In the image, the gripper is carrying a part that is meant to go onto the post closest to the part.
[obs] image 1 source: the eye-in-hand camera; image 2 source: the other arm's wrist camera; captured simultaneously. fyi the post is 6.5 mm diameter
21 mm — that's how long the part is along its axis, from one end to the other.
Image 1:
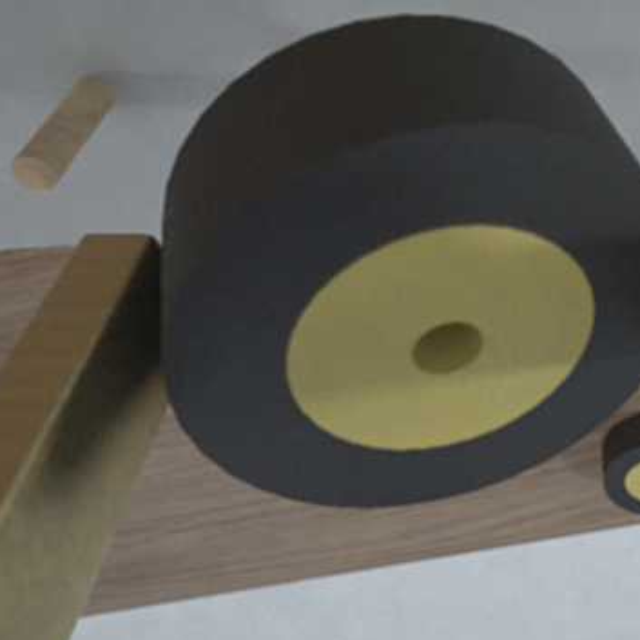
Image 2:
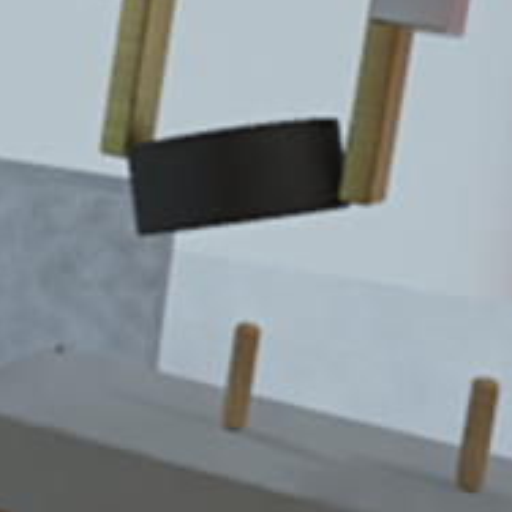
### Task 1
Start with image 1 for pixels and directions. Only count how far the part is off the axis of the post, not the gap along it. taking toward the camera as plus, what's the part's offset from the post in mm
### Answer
+8.7 mm
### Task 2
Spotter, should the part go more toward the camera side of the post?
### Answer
No
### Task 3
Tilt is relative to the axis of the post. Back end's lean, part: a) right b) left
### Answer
a
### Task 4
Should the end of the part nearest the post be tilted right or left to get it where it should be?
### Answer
right
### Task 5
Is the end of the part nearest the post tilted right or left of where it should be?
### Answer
left
